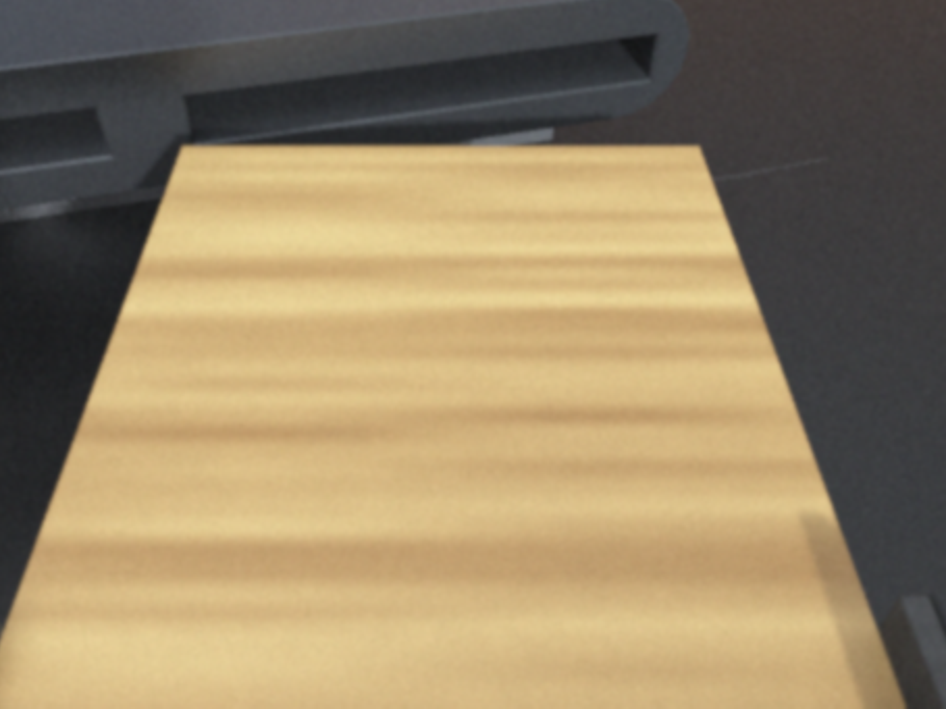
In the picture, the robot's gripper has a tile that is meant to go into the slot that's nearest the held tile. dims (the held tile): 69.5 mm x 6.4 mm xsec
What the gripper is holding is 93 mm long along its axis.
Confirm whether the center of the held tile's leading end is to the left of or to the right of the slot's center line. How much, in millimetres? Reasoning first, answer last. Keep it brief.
Leading end at (440, 164), slot at (432, 88)
Gap along the axis ≈ 16.5 mm
Pushed straight in, it lands at (414, 97)
Its miss has a component of 20.4 px left
Scale that way ≈ 6.67 px/mm
Offset = 20.4 / 6.67 = 3.1 mm
=> 3.1 mm left
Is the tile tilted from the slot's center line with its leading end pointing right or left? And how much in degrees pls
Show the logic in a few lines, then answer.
Leading end at (440, 164)
50 mm back along its center line: (440, 480)
If it were straight, that would be at (564, 476)
The difference has a component of 114.0 px left
At about 10.36 px/mm, that's 114.0 / 10.36 = 11.0 mm
Its back end leans asin(11.0 / 50) = 13° that way, so its leading end points right
=> 13 deg right
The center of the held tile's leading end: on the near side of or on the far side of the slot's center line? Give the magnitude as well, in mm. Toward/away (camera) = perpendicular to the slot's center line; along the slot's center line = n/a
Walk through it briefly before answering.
Leading end at (440, 164), slot at (432, 88)
Gap along the axis ≈ 16.5 mm
Pushed straight in, it lands at (414, 97)
Its miss has a component of 1.0 px to the far side
Scale that way ≈ 5.4 px/mm
Offset = 1.0 / 5.4 = 0.2 mm
=> 0.2 mm to the far side
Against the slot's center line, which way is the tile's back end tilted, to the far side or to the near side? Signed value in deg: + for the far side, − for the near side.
-6
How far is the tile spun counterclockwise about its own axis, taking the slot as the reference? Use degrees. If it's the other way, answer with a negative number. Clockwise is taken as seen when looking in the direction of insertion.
0
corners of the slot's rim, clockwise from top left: (183, 97), (658, 35), (649, 80), (194, 144)
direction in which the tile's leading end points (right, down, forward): [0.00, -0.64, 0.77]
